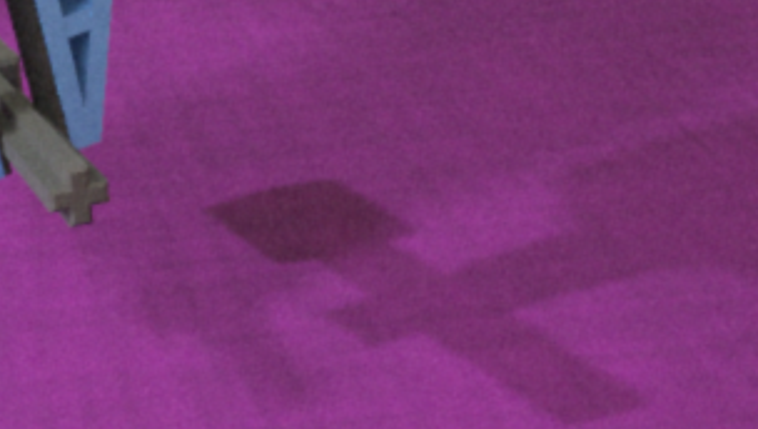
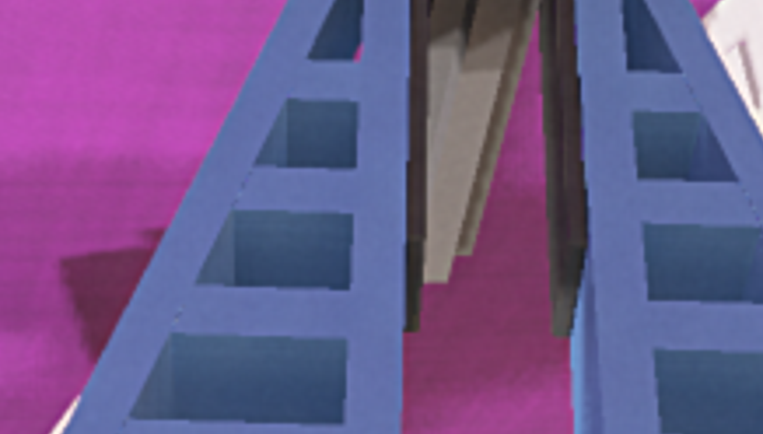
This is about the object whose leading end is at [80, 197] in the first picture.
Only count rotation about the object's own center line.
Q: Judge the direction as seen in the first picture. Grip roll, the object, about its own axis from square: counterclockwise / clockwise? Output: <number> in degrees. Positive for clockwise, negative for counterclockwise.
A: 8.8
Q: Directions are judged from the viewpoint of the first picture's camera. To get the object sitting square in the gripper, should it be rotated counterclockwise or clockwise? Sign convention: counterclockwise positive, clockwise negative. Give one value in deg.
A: 8.8
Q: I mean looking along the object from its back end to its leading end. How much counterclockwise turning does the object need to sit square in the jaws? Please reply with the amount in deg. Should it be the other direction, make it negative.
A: -8.8
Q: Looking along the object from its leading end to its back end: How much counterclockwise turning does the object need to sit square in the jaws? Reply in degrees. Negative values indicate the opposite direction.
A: 8.8
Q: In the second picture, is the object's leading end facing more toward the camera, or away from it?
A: away
